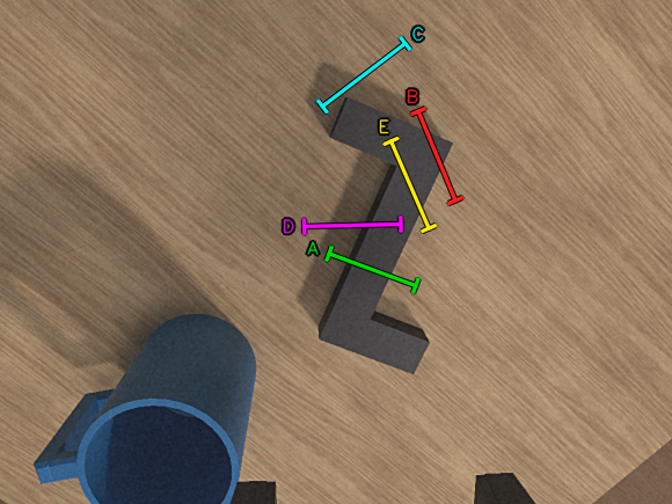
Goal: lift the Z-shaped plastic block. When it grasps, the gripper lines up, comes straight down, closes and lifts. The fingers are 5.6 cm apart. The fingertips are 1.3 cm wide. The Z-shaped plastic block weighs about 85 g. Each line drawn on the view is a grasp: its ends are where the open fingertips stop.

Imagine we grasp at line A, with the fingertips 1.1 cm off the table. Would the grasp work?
Yes
